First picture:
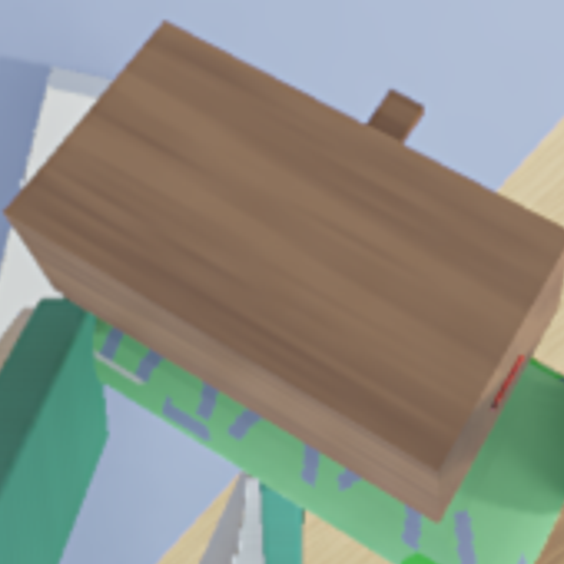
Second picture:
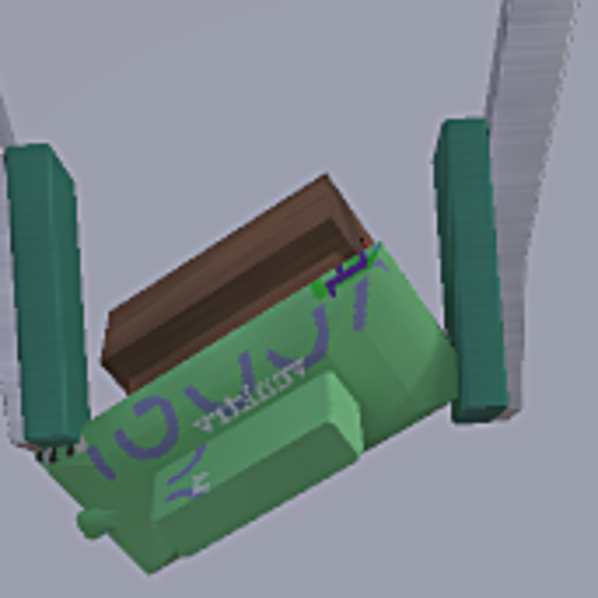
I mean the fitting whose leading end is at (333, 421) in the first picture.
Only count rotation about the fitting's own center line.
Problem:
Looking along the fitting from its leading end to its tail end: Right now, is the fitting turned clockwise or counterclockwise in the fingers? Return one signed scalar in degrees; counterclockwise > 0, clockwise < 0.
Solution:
30
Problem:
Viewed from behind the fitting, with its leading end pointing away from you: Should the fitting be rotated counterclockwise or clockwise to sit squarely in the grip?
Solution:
Counterclockwise
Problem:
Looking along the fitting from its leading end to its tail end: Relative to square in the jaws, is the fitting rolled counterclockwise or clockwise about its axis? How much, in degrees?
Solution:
Counterclockwise, 30°
